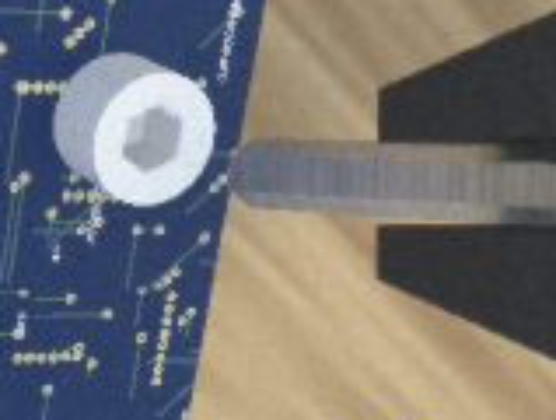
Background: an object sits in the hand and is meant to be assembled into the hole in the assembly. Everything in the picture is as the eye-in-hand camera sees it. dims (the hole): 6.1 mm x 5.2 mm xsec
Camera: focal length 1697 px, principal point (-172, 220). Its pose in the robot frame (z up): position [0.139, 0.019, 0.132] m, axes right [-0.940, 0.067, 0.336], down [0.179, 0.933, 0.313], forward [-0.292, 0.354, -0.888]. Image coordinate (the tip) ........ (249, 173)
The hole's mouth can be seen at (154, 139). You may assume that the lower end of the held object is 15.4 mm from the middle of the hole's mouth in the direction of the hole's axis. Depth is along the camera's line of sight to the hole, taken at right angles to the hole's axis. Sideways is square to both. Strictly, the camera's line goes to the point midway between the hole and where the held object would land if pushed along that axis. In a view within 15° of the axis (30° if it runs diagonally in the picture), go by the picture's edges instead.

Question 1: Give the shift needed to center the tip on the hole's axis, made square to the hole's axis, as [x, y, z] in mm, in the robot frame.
[-0.7, 1.9, 0.0]
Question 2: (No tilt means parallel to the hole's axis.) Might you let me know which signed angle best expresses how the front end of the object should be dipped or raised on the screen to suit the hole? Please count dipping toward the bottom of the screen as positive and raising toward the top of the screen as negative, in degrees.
-16°
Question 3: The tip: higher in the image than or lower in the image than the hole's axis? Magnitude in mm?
1 mm higher
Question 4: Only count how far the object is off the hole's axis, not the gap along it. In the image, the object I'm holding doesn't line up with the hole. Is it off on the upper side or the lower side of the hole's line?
upper
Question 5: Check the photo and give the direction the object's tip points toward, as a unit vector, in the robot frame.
[0.13, 0.24, -0.96]
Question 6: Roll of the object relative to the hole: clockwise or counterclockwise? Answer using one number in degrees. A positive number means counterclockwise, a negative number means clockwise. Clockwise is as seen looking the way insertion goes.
-1
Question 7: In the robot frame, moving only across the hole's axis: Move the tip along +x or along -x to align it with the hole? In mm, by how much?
1 mm -x
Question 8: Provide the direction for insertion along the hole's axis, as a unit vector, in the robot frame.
[0.00, 0.00, -1.00]
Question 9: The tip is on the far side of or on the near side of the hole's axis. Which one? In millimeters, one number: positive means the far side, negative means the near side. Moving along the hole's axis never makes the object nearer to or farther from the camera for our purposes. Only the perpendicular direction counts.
-2
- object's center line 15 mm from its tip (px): (395, 179)
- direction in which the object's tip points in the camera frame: [-0.43, -0.05, 0.90]
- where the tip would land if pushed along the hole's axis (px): (147, 120)
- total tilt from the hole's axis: 16°
